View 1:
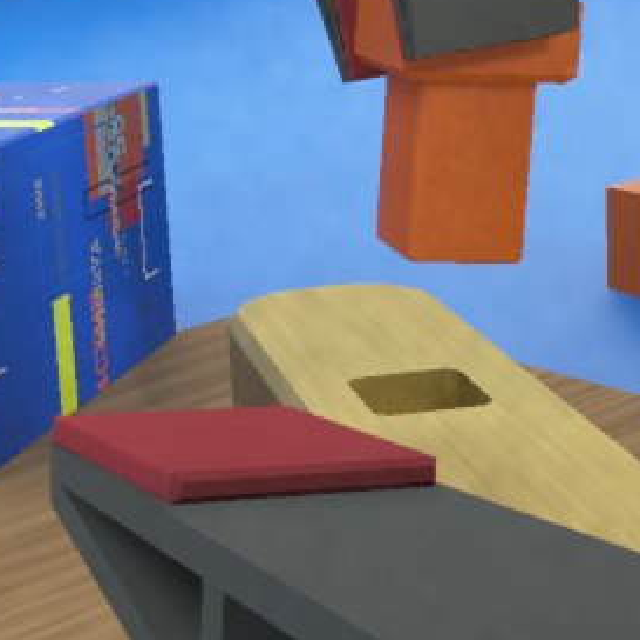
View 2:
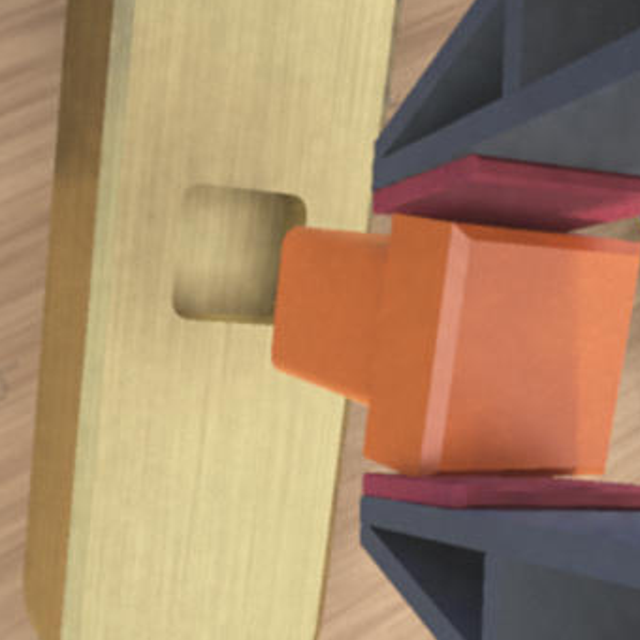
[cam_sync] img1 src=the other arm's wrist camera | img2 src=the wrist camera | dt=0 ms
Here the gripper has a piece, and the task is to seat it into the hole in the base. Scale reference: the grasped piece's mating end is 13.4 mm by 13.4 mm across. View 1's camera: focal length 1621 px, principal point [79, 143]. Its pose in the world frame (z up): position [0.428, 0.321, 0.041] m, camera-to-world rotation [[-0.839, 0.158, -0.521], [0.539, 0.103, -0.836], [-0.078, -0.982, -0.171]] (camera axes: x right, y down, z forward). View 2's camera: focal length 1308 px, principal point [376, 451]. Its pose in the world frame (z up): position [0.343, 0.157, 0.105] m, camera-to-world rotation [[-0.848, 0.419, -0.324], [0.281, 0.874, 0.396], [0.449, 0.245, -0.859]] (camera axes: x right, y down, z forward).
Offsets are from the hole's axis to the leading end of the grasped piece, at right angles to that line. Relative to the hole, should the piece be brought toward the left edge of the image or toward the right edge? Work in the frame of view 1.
It should be brought toward the left edge.

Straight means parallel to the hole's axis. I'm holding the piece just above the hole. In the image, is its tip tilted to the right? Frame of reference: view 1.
No

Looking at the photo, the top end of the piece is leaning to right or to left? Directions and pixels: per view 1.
right

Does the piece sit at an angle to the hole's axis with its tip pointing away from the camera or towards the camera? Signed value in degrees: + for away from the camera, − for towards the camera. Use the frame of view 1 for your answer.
-2

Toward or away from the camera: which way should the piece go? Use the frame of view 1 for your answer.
Away from the camera

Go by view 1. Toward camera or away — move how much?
0.9 mm away from the camera.
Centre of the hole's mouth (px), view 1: [418, 391]
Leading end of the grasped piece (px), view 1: [446, 250]
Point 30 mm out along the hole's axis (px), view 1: [406, 134]
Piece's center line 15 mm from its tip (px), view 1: [456, 117]
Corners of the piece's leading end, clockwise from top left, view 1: [371, 236], [483, 238], [527, 264], [407, 263]
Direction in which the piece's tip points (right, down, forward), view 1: [-0.04, 0.99, 0.15]
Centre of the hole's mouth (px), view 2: [240, 256]
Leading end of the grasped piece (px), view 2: [336, 302]
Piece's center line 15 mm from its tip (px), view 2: [430, 329]
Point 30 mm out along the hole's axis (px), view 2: [370, 298]
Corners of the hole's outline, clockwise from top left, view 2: [183, 181], [309, 196], [294, 327], [169, 318]
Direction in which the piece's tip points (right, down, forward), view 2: [-0.55, -0.24, 0.80]
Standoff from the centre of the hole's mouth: 16.8 mm
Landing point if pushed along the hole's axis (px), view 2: [268, 279]
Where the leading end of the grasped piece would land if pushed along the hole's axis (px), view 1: [452, 393]

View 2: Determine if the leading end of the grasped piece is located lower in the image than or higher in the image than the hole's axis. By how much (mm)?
1.3 mm lower

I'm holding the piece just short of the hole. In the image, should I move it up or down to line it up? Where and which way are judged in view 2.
up

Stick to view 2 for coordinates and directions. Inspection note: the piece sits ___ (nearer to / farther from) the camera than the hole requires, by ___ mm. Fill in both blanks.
Farther from, 3.8 mm
